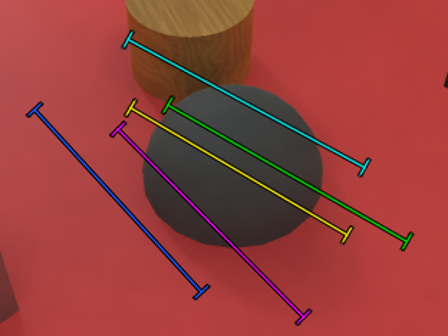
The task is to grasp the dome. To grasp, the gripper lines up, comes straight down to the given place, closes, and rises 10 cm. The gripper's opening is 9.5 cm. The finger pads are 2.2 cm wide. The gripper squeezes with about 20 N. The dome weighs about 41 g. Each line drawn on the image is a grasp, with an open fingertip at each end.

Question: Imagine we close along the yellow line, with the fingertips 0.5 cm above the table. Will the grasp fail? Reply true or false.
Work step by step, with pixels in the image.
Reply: Open fingertips: [130, 107] and [347, 234]
Way in: clear.
The fingers overlap it by 2.7 cm from their tips.
Width at the pads: 6.3 cm
Once gripped, the pads press on it about 15° from head-on.
Weight: about 41 g
Center of mass: [233, 151], 0.1 cm horizontally from the middle of where it's gripped
The pads can hold that.
Answer: false
